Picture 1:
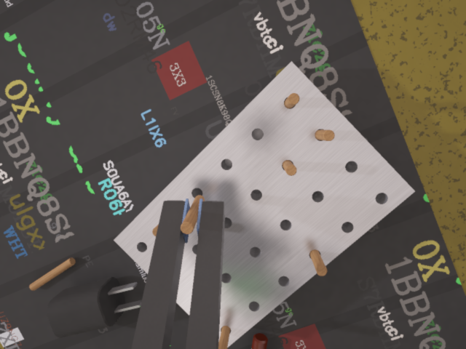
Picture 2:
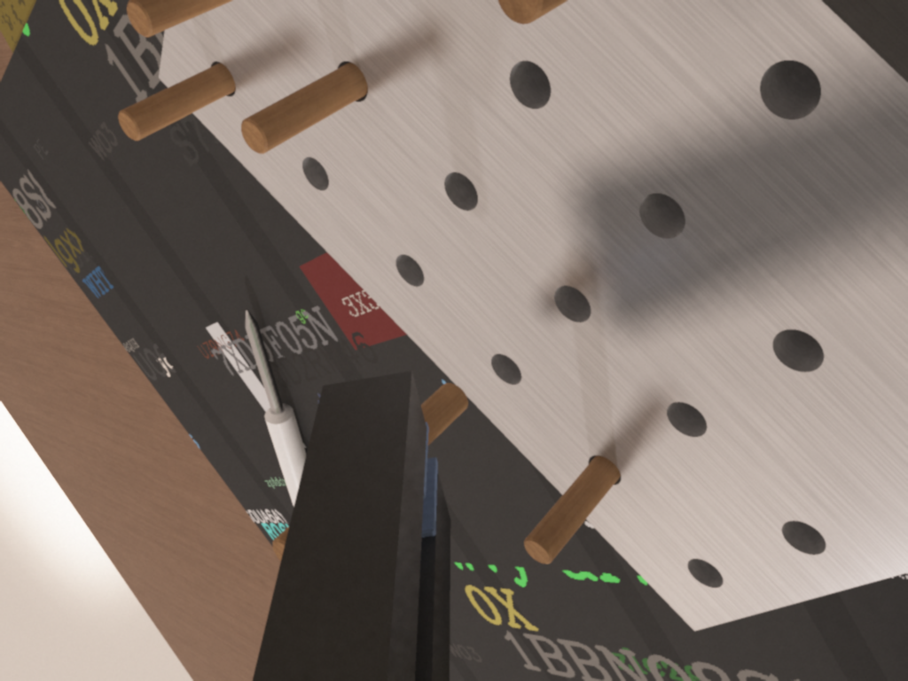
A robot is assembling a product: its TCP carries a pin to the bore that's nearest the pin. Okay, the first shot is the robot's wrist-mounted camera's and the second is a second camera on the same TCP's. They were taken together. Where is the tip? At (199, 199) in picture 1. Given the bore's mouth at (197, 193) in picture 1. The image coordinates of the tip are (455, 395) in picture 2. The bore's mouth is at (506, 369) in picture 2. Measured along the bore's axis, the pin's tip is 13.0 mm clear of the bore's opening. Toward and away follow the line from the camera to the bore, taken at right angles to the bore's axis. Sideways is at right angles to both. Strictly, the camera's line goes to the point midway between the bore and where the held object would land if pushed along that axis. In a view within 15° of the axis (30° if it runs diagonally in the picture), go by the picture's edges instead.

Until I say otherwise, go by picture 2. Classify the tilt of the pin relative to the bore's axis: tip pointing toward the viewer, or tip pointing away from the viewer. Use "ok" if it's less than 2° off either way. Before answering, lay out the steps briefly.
Tip at (455, 395)
10 mm back along its center line: (416, 432)
If it were straight, that would be at (414, 434)
The difference has a component of 3.2 px toward the viewer
At about 3.19 px/mm, that's 3.2 / 3.19 = 1.0 mm
Its rear end leans asin(1.0 / 10) = 6° that way, so its tip points away from the viewer
=> away
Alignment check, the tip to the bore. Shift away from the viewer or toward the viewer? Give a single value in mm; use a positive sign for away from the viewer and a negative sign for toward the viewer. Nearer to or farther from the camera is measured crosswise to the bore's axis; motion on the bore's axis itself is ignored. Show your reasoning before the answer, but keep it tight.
Picture 2: tip at (455, 395), bore at (506, 369)
Picture 1: tip at (199, 199), bore at (197, 193)
Let g be the gap along the axis, d the offset away from picture 2's camera, and s the offset downward in picture 2
s ≈ -2.6 mm
In picture 2 it looks 8.6 mm out along the axis: 0.81 g + 0.58 d + 0.01 s = 8.6
In picture 1 it looks 3.4 mm across the axis (down is positive): -1.0 d - 0.01 s = 3.4
Solving: g = 13.1 mm, d = -3.4 mm
=> +3.4
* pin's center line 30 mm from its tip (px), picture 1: (190, 221)
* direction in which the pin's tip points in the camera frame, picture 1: [0.03, -0.22, 0.98]
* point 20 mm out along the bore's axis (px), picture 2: (430, 442)
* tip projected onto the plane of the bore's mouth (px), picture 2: (504, 350)
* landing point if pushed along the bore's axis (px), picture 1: (204, 194)
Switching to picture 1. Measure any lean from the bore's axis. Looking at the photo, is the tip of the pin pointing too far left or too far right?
It's pointing too far left.
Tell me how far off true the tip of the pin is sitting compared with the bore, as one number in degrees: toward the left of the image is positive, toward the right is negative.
4°
